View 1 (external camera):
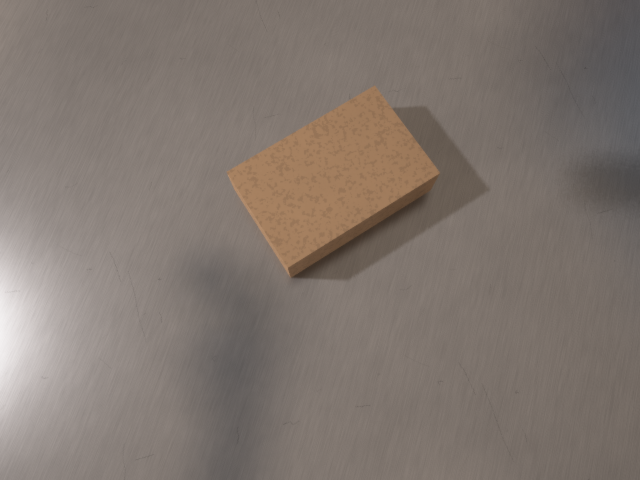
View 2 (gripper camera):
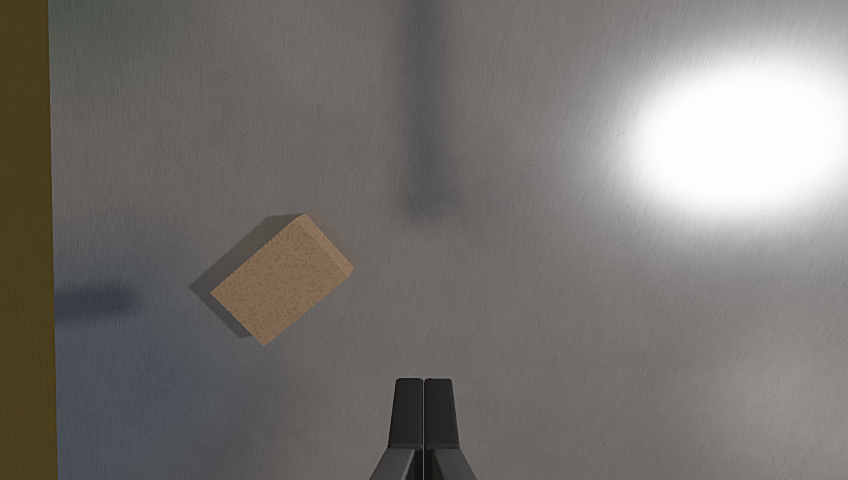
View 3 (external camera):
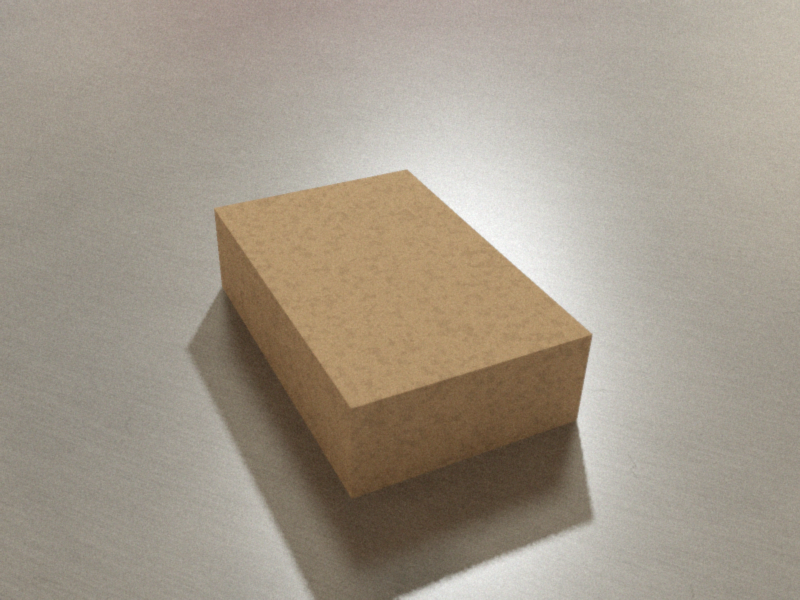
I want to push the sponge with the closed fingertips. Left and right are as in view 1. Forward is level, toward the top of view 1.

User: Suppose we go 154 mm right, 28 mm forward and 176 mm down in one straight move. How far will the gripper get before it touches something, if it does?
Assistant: About 224 mm
